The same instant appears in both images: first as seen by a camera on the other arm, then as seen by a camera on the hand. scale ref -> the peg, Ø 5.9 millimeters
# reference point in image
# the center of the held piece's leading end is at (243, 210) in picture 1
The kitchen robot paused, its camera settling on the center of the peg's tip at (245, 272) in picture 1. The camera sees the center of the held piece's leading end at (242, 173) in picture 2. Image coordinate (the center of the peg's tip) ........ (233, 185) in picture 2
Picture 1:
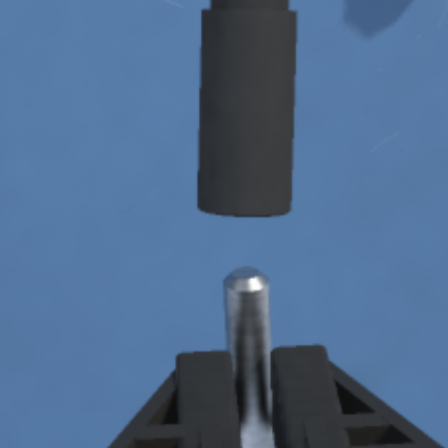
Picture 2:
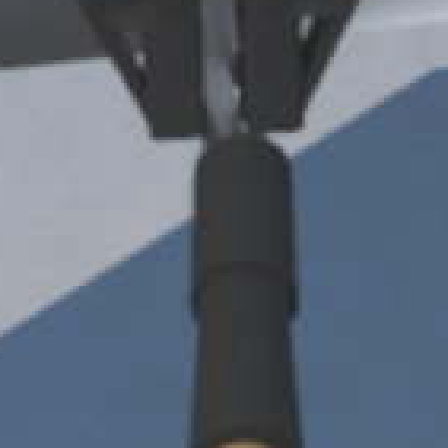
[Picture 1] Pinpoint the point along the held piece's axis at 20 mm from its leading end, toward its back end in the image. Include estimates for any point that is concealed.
(248, 41)
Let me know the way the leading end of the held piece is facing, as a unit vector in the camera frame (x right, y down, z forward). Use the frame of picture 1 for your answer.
[-0.02, 1.00, 0.09]
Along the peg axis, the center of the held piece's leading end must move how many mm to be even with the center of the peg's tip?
11 mm
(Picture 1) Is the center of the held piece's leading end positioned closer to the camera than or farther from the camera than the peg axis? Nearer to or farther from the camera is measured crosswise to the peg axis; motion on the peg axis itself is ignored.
Closer
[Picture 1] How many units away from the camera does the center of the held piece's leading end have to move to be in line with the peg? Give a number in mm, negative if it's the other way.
6
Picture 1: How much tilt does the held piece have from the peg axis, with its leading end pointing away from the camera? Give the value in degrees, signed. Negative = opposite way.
-14
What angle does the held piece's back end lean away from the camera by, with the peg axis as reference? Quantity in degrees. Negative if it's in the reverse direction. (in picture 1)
14
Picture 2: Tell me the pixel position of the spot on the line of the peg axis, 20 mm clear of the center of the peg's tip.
(248, 250)
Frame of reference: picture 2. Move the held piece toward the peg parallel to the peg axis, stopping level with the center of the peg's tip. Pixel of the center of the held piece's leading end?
(234, 141)
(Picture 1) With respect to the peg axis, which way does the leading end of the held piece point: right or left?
Left
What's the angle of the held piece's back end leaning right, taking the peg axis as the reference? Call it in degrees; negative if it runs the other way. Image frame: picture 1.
4
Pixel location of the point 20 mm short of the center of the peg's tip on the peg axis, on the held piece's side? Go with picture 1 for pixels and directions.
(239, 123)
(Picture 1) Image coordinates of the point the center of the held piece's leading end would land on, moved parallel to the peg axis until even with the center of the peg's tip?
(247, 292)
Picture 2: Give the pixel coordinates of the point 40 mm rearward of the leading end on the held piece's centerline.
(245, 410)
